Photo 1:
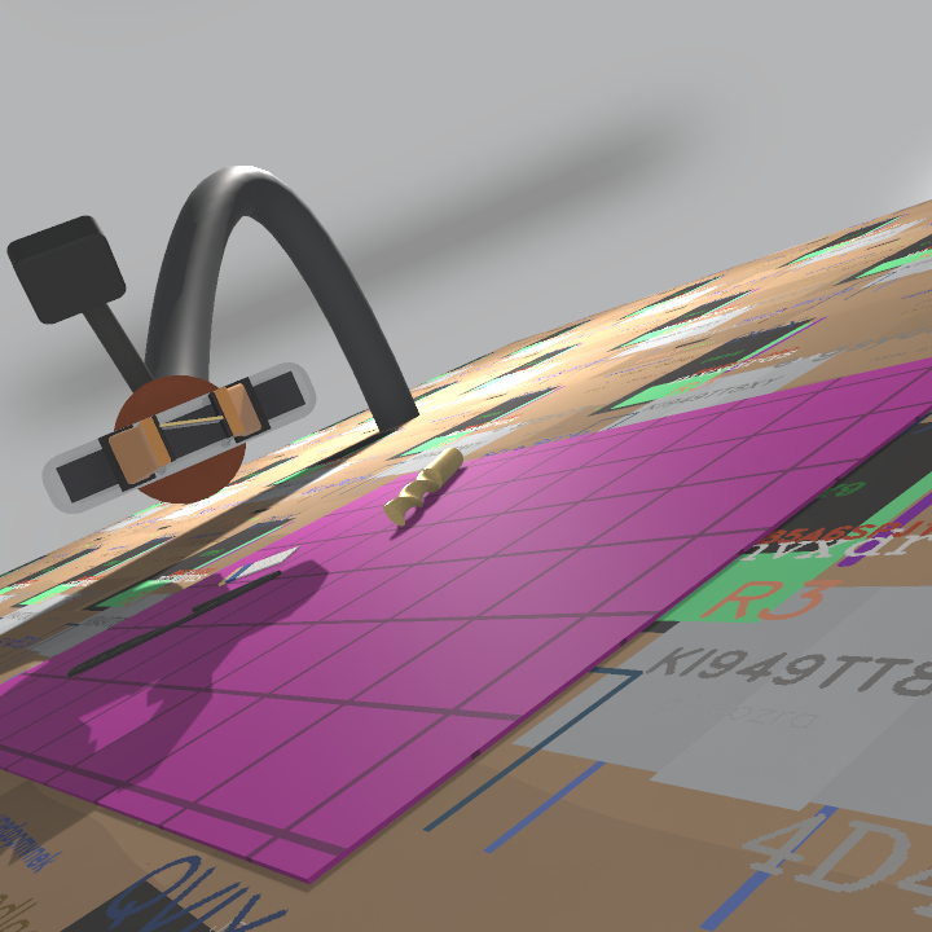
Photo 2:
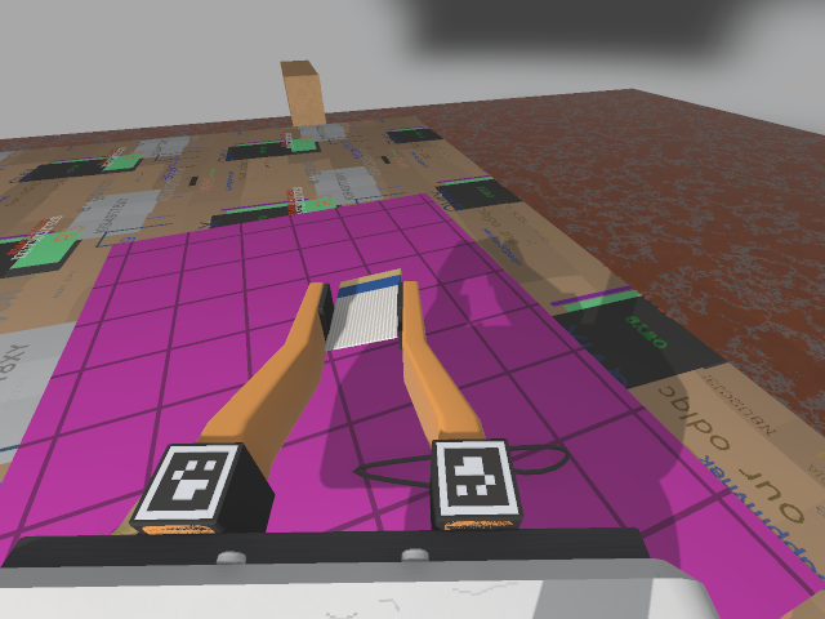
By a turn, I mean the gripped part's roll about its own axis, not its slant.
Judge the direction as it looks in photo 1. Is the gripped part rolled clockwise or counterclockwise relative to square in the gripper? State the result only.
Clockwise

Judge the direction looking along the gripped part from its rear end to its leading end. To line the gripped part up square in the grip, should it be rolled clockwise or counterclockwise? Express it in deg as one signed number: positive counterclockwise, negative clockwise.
-15

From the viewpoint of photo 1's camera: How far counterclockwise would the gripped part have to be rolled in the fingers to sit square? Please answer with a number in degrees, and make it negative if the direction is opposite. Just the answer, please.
15
